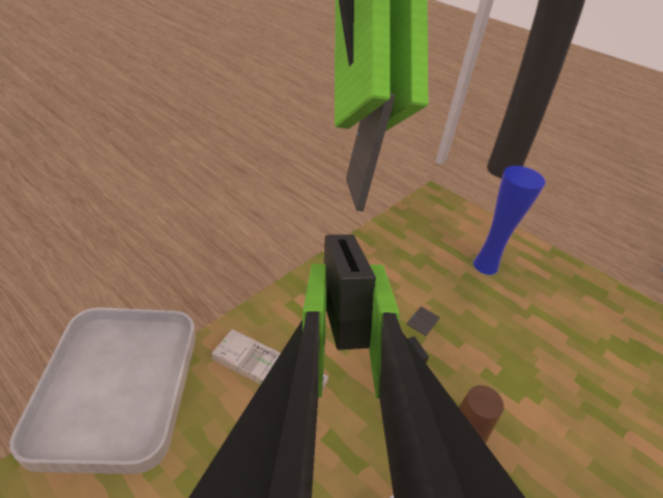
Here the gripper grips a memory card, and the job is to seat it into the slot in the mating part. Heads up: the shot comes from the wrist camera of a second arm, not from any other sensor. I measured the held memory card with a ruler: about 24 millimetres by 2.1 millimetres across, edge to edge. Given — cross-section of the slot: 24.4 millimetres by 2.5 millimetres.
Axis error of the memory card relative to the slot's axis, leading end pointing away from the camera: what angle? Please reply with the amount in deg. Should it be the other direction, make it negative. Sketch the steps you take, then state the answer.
Leading end at (353, 194)
20 mm back along its center line: (370, 129)
If it were straight, that would be at (358, 126)
The difference has a component of 0.8 px toward the camera
At about 0.59 px/mm, that's 0.8 / 0.59 = 1.4 mm
Its rear end leans asin(1.4 / 20) = 4° that way, so its leading end points away from the camera
Answer: 4

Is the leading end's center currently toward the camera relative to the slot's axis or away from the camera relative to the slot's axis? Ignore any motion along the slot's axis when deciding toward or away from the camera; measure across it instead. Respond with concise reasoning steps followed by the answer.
Leading end at (353, 194), slot at (348, 253)
Gap along the axis ≈ 18.6 mm
Pushed straight in, it lands at (350, 251)
Its miss has a component of 2.8 px away from the camera
Scale that way ≈ 1.31 px/mm
Offset = 2.8 / 1.31 = 2.1 mm
Answer: away

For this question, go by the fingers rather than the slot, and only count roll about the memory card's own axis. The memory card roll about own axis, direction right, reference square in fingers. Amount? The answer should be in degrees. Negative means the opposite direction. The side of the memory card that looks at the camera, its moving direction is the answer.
-12

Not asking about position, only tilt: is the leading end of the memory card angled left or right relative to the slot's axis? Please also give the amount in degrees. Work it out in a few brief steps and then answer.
Leading end at (353, 194)
20 mm back along its center line: (370, 129)
If it were straight, that would be at (358, 126)
The difference has a component of 12.7 px right
At about 3.56 px/mm, that's 12.7 / 3.56 = 3.6 mm
Its rear end leans asin(3.6 / 20) = 10° that way, so its leading end points left
Answer: left, 10°

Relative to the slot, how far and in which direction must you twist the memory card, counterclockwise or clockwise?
Twist it 3° counterclockwise.
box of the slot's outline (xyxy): [337, 238, 360, 271]
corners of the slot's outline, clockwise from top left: (337, 238), (345, 238), (360, 271), (351, 271)
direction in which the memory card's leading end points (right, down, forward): [-0.21, 0.86, 0.47]
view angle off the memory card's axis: 69°
